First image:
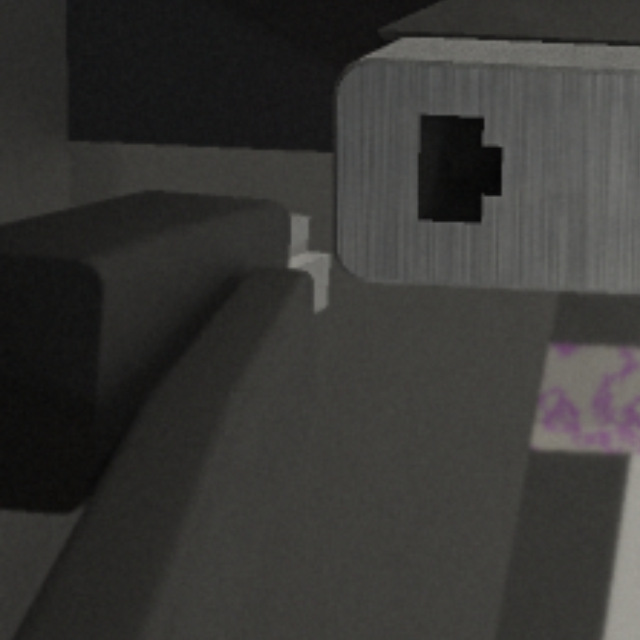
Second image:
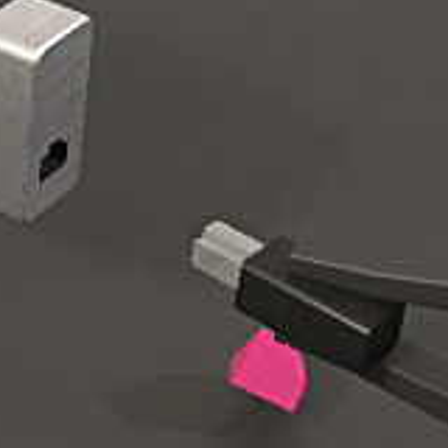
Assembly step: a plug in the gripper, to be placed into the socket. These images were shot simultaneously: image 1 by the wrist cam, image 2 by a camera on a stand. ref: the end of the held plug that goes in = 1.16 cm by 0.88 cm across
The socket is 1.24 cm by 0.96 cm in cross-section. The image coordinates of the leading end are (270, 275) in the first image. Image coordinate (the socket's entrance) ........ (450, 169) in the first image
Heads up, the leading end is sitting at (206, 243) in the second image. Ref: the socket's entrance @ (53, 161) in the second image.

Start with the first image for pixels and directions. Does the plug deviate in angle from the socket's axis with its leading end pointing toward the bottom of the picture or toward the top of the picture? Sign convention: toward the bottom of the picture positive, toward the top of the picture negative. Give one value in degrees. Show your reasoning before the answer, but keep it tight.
Leading end at (270, 275)
30 mm back along its center line: (128, 330)
If it were straight, that would be at (138, 373)
The difference has a component of 42.4 px toward the top of the picture
At about 12.63 px/mm, that's 42.4 / 12.63 = 3.4 mm
Its back end leans asin(3.4 / 30) = 7° that way, so its leading end points toward the bottom of the picture
Final answer: +7
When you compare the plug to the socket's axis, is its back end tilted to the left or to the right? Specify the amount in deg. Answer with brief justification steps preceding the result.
Leading end at (270, 275)
30 mm back along its center line: (128, 330)
If it were straight, that would be at (138, 373)
The difference has a component of 8.4 px to the left
At about 12.92 px/mm, that's 8.4 / 12.92 = 0.7 mm
Its back end leans asin(0.7 / 30) = 1° that way, so its leading end points to the right
Final answer: 1° left
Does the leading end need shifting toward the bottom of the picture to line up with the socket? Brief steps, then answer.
Leading end at (270, 275), socket at (450, 169)
Gap along the axis ≈ 43.8 mm
Pushed straight in, it lands at (400, 178)
Its miss has a component of 9.8 px toward the bottom of the picture
Scale that way ≈ 8.61 px/mm
Offset = 9.8 / 8.61 = 1.1 mm
Final answer: no
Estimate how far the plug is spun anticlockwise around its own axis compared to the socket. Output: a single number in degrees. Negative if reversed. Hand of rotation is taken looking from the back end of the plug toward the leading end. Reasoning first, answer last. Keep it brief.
Across its leading end, its midline runs from (265, 338) to (275, 212)
Matched to the socket, that would run from (267, 338) to (273, 212)
So it's rolled about 2° clockwise
Final answer: -2
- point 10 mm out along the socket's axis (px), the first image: (427, 187)
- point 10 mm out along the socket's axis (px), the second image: (87, 175)
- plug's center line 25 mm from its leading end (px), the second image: (292, 289)
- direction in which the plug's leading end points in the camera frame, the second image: [-0.78, -0.34, 0.53]
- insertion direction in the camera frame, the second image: [-0.85, -0.28, 0.45]
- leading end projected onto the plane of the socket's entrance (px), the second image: (54, 178)
